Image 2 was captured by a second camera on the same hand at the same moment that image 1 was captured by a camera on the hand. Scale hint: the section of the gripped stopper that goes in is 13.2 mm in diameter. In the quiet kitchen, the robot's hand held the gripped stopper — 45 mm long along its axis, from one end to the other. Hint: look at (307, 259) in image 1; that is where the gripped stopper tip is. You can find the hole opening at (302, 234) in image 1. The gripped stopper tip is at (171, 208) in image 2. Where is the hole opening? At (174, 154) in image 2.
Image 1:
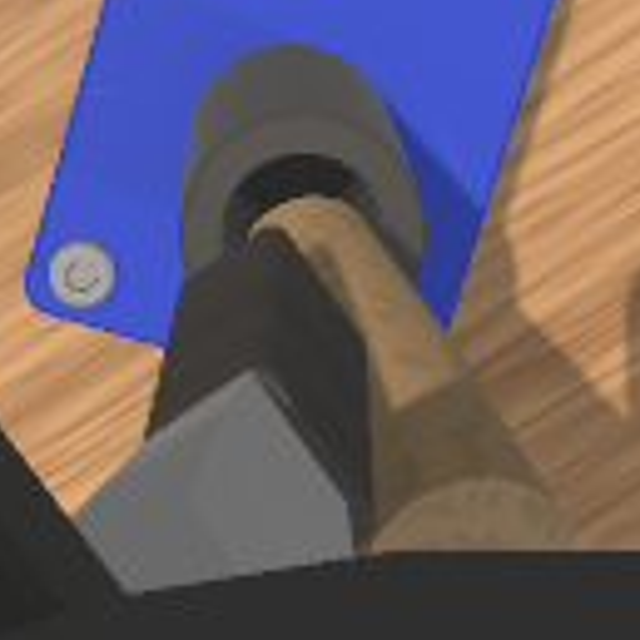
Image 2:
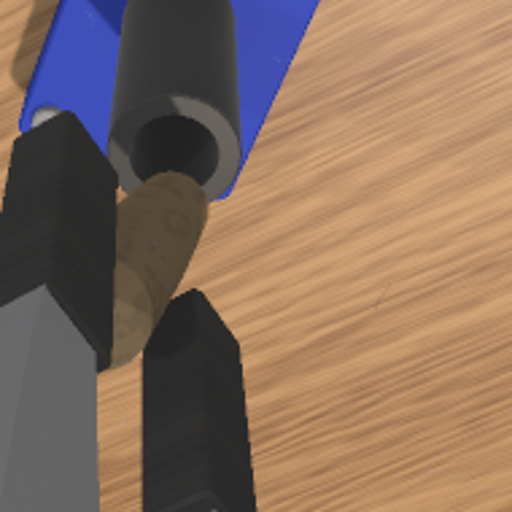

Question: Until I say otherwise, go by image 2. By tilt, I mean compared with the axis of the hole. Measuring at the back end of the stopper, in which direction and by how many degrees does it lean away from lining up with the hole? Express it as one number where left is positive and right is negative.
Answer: +11.0°

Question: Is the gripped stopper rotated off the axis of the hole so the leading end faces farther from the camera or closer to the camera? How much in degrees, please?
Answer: 15.9° farther

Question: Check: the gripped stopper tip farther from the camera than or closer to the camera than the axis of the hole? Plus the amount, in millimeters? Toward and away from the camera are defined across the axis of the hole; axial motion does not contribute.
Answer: 0.8 mm farther
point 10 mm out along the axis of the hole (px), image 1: (306, 258)
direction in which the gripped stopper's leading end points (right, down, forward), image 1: [-0.24, -0.46, 0.86]
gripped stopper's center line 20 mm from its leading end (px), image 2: (140, 248)
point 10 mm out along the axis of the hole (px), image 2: (172, 189)
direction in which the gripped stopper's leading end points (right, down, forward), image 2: [0.23, -0.18, 0.96]
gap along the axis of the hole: 14.0 mm
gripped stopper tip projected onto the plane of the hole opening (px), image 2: (173, 159)
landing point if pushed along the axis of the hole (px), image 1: (302, 225)

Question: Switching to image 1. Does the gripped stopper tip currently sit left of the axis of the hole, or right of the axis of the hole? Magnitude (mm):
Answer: 0.0 mm
